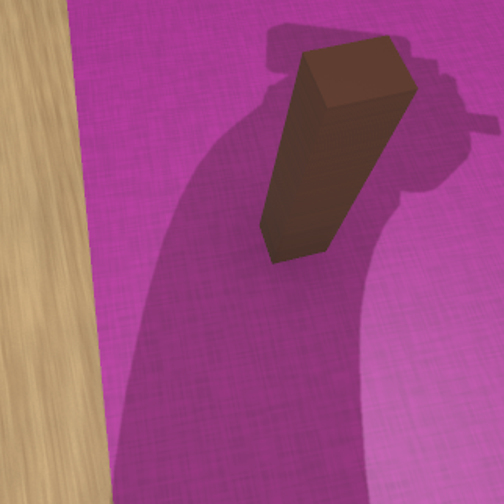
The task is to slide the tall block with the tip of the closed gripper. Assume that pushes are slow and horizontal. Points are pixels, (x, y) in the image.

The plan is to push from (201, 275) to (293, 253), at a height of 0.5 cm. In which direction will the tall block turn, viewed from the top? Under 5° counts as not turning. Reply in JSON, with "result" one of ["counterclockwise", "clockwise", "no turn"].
{"result": "counterclockwise"}
